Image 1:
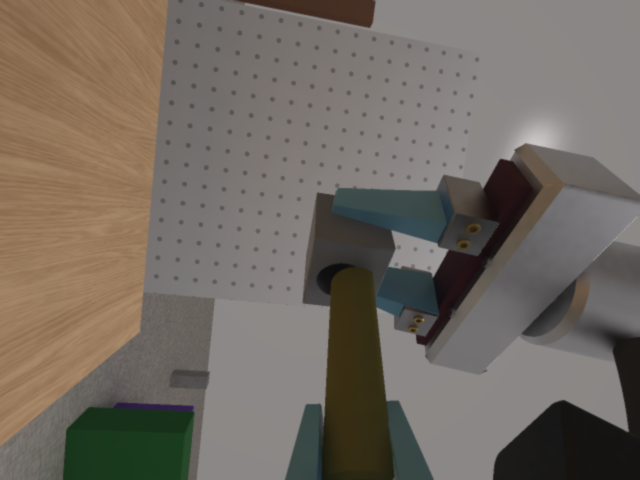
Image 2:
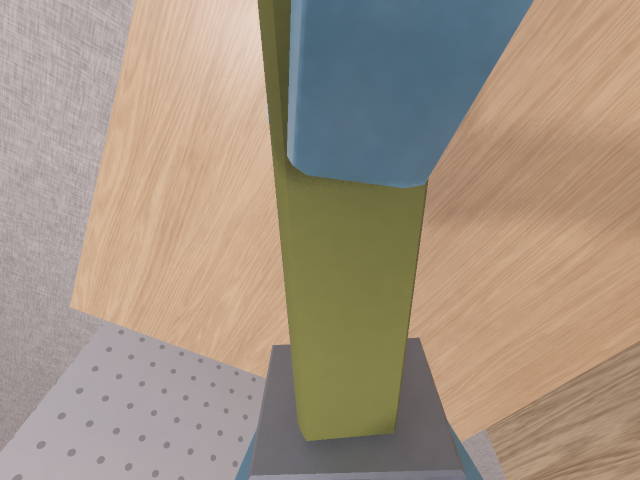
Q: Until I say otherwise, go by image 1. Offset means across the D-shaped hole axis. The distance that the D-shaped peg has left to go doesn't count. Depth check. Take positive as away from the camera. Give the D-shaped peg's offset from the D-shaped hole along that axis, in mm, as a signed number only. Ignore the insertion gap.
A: +1.2
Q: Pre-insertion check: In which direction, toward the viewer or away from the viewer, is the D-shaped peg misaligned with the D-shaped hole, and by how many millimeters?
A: Away from the viewer, 1.2 mm
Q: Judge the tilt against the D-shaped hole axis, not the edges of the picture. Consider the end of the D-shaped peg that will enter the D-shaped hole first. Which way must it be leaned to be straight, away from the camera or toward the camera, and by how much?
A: Toward the camera, 4.1°
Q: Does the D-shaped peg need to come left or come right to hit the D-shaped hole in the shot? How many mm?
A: Left, 6.1 mm
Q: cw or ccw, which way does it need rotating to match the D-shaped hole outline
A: cw
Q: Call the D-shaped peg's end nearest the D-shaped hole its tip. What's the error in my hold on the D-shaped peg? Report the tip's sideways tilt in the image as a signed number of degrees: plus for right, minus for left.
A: 2.1°
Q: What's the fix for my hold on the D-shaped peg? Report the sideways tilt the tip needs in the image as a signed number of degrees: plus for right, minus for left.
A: -2.1°
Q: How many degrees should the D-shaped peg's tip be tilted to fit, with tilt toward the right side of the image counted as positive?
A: -2.1°
